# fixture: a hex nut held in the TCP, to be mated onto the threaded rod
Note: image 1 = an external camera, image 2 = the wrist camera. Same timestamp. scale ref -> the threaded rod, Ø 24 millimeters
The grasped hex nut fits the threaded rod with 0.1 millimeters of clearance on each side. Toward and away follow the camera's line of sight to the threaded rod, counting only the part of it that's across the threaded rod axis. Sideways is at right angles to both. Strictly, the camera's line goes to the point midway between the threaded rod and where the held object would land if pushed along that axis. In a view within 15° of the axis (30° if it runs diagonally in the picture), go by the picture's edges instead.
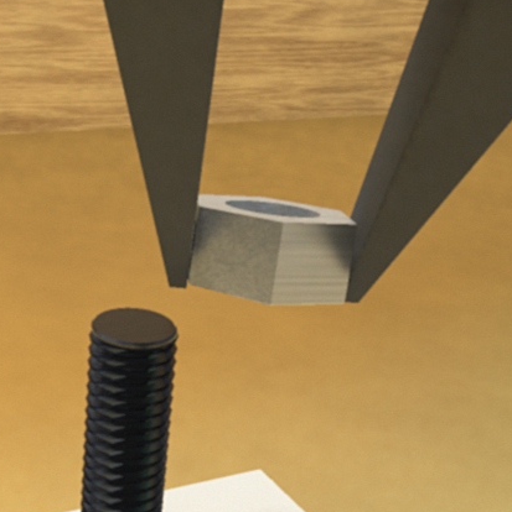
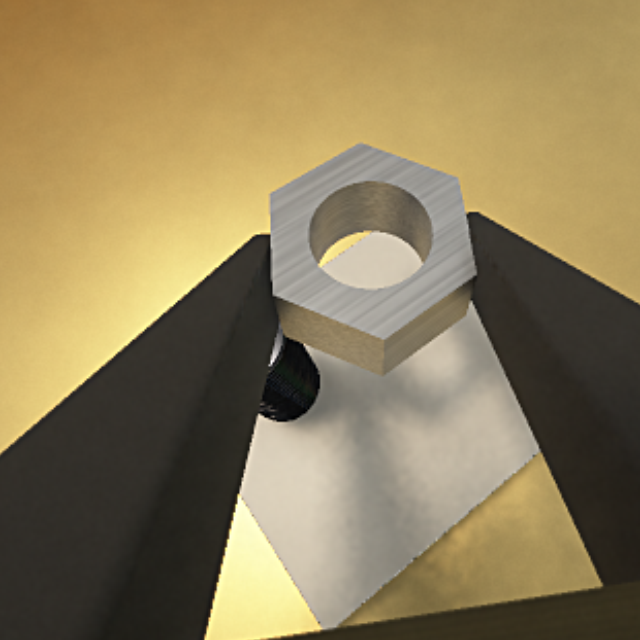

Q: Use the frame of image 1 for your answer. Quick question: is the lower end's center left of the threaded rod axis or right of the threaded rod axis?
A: right

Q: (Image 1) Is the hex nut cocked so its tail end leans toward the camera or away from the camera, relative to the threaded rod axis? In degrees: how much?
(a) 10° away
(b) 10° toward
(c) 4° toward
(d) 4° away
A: a

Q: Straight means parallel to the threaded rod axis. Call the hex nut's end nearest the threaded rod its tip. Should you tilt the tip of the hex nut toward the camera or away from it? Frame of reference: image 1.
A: away

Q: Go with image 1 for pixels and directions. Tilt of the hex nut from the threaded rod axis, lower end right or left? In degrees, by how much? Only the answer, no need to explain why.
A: 2° left

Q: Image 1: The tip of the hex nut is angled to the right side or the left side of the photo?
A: It is angled to the left side.

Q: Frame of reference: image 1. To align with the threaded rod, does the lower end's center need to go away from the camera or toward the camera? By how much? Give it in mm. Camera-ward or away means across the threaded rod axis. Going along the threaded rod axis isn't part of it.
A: 7.8 mm toward

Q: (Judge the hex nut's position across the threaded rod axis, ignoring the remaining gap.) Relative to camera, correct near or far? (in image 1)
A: Near
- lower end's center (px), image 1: x=260, y=284
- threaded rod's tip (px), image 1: x=134, y=324
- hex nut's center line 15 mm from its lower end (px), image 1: x=269, y=228
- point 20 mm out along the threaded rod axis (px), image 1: x=139, y=254
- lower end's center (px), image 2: x=371, y=278
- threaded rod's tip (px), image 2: x=234, y=336
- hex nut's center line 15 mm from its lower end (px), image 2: x=371, y=245
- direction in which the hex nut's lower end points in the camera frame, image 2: [-0.07, 0.54, 0.84]
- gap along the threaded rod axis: 12.0 mm
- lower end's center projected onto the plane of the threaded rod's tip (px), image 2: x=372, y=293
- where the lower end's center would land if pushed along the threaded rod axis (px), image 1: x=255, y=325
